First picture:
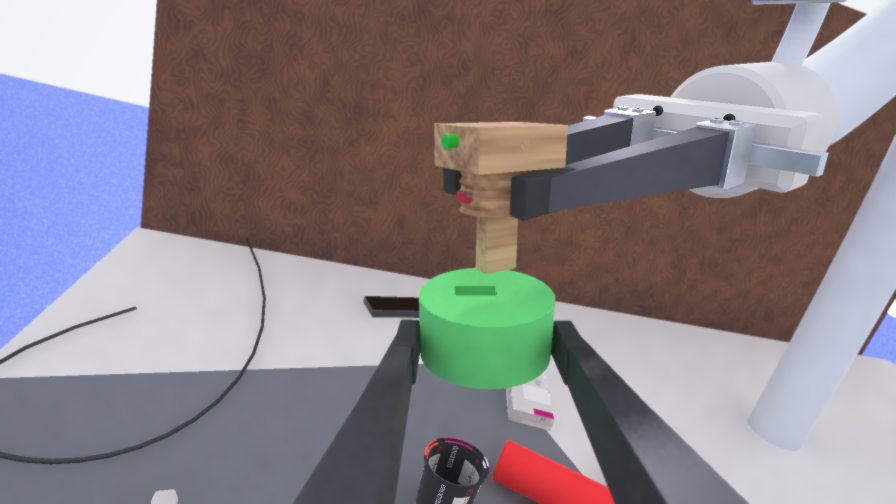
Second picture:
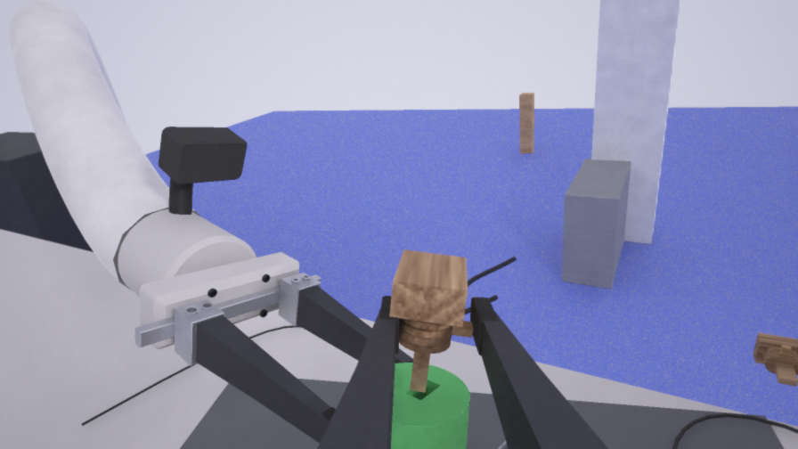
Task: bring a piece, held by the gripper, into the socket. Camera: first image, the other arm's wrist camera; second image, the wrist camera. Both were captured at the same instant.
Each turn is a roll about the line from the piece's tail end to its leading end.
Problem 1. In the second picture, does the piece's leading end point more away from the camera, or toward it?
away
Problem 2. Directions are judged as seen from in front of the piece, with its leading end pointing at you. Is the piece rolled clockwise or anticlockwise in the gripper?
anticlockwise
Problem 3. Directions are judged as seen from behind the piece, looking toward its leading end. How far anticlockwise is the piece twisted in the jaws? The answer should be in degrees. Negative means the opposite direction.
-6
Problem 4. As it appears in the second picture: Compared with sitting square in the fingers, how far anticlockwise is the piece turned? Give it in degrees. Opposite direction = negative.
-6
